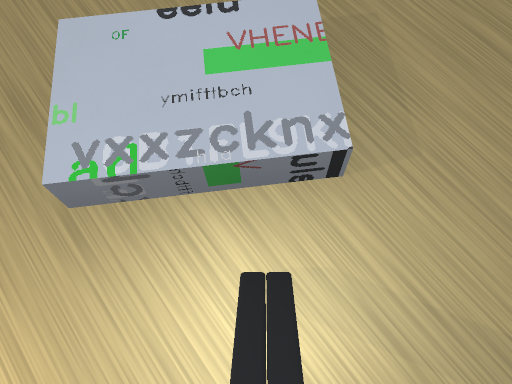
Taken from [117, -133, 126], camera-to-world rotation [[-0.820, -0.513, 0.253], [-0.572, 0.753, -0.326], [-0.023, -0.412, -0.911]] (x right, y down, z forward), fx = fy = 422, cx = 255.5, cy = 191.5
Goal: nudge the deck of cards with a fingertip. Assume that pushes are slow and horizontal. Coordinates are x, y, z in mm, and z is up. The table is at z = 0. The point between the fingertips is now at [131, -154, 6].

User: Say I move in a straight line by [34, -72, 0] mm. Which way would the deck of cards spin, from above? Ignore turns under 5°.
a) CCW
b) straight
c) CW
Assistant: a
